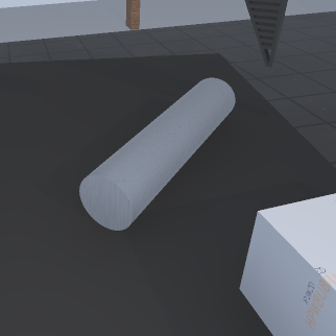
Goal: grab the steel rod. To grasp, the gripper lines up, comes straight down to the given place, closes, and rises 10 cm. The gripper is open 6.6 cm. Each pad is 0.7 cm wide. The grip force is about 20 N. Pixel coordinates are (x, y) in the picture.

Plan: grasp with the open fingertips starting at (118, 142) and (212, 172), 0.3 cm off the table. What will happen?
It's held firmly, and lifts cleanly.
